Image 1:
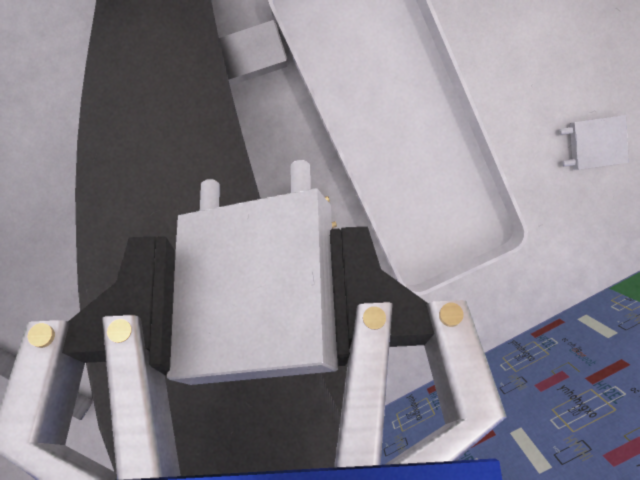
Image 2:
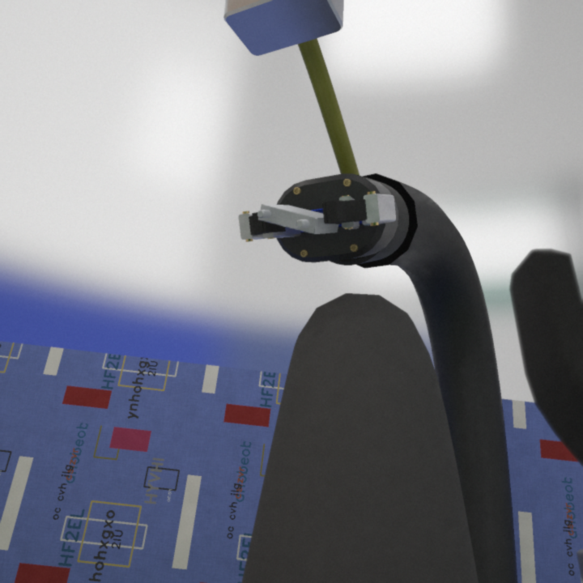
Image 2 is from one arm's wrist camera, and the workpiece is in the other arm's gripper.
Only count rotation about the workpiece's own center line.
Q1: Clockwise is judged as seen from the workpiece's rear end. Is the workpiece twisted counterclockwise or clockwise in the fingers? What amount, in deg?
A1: counterclockwise, 20.3°
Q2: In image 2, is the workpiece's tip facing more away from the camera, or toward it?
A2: toward
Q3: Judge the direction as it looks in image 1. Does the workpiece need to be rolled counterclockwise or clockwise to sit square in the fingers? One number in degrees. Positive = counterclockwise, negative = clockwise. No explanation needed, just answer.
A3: -20.3
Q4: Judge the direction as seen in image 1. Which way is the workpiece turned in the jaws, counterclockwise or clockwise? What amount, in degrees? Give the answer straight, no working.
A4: counterclockwise, 20.3°
